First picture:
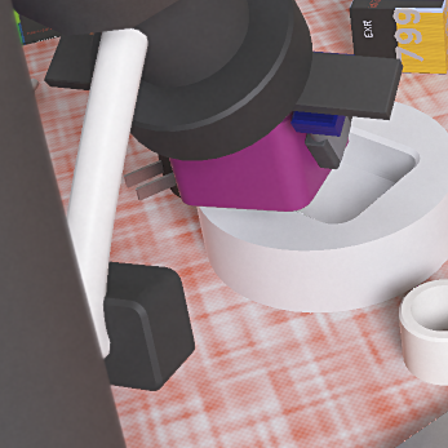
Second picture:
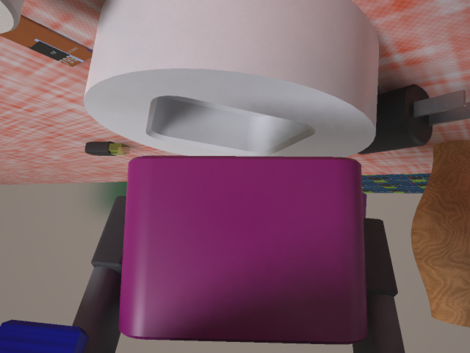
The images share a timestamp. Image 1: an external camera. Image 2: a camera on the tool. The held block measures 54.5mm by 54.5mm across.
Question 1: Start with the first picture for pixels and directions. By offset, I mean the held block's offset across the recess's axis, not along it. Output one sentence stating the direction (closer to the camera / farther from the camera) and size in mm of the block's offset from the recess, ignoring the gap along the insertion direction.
The block is 26.1 mm closer to the camera.

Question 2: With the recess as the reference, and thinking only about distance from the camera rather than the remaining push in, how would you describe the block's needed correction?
Further from the camera

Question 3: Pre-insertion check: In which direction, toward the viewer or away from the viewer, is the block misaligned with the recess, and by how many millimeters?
Toward the viewer, 26.1 mm

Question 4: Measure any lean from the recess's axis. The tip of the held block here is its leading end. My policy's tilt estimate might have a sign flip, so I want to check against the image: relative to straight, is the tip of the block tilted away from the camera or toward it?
The tip is tilted toward the camera.

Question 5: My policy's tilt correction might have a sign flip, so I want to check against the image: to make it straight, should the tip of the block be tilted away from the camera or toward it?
The tip should be tilted away from the camera.

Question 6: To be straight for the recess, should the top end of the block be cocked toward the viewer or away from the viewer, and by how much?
Toward the viewer, 4°

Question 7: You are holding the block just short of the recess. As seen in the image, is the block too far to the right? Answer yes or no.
No

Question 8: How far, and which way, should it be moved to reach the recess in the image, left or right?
25.4 mm right

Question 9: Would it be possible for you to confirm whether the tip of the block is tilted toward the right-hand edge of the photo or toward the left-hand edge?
It is tilted toward the right-hand edge.

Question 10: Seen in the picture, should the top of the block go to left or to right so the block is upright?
right

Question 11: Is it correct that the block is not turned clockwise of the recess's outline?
Yes

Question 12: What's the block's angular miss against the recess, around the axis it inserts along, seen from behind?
19 degrees counterclockwise

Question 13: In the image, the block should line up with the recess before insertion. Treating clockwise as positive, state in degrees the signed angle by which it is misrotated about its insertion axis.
-19°
